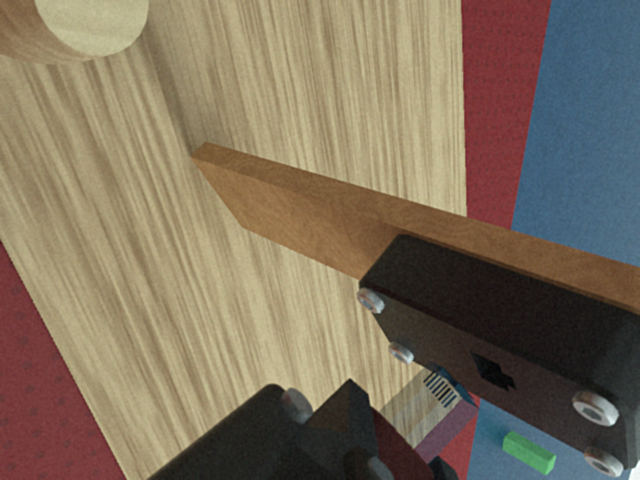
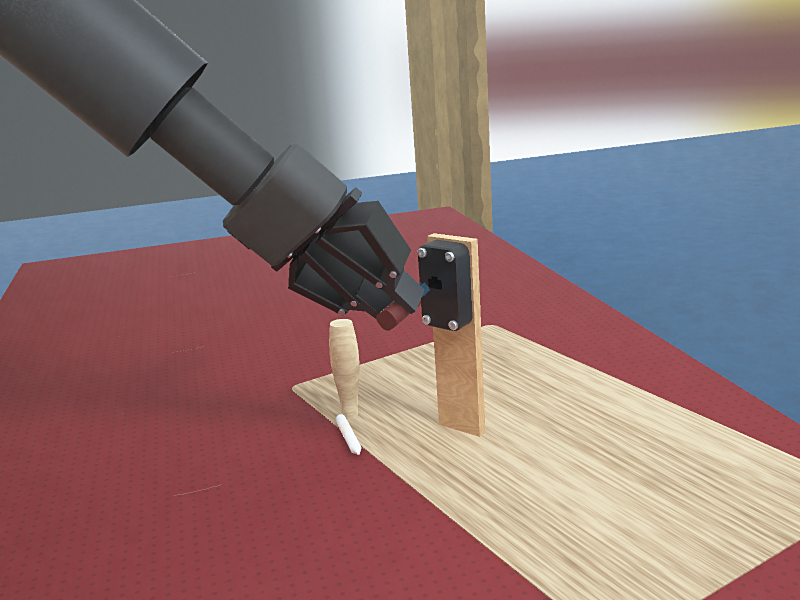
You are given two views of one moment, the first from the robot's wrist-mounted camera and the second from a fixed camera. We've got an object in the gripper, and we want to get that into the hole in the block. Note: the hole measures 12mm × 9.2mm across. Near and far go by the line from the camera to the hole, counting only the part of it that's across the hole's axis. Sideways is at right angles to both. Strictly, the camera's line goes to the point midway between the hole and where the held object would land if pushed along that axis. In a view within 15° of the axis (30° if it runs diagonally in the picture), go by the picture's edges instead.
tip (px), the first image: (454,384)
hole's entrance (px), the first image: (489,371)
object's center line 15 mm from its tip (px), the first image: (401,438)
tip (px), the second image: (423,289)
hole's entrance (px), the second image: (435,284)
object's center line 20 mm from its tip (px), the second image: (407,302)
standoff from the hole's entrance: 7.7 mm
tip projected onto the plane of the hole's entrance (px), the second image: (429,286)
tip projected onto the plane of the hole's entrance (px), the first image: (475,354)
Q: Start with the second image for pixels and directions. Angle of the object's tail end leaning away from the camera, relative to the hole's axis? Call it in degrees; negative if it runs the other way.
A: 5
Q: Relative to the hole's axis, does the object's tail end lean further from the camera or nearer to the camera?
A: further
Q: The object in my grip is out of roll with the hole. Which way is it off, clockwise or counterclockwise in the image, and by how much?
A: Counterclockwise, by 35°.
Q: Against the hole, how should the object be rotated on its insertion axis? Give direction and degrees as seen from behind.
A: Clockwise 35°
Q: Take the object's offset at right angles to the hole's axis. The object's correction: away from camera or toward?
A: Toward the camera.
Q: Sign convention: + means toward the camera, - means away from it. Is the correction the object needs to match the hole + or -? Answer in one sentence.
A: The correction is +.
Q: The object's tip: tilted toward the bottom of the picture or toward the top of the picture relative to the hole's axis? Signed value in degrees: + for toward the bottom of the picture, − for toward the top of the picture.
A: -10
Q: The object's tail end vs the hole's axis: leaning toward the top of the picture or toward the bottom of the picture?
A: down
